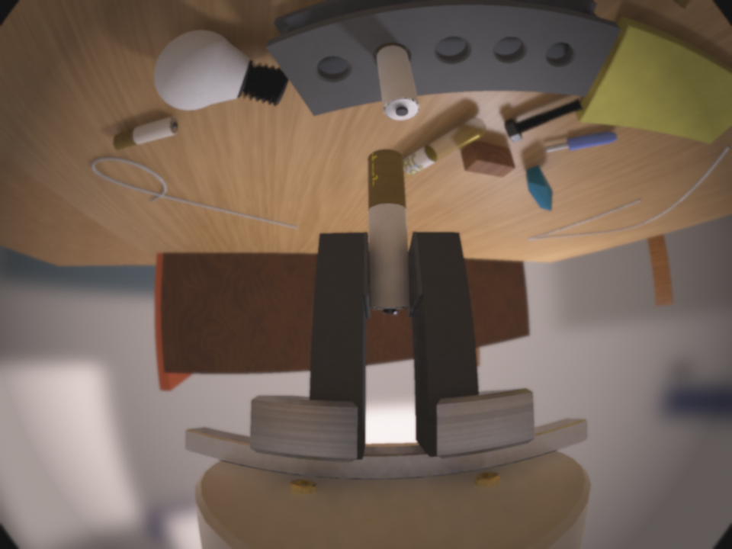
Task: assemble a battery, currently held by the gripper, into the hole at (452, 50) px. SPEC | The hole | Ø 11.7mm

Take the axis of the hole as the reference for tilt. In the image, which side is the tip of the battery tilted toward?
Right

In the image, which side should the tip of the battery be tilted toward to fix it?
Left

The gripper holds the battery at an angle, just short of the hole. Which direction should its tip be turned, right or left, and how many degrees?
Left, 2.4 degrees

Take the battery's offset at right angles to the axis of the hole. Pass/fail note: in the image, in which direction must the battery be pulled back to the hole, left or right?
Right

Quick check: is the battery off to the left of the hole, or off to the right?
It's off to the left.

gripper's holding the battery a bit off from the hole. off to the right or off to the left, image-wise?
to the left

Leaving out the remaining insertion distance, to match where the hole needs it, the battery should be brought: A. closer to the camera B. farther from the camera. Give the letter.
A
